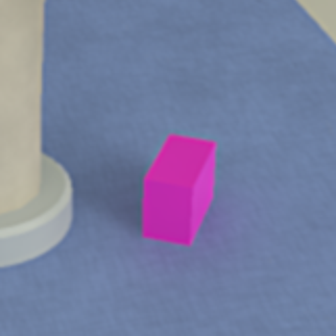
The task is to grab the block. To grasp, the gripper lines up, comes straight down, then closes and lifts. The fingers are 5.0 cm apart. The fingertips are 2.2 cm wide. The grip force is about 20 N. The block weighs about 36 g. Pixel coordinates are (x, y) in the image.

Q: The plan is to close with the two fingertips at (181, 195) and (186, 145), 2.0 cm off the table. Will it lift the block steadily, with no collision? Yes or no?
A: No
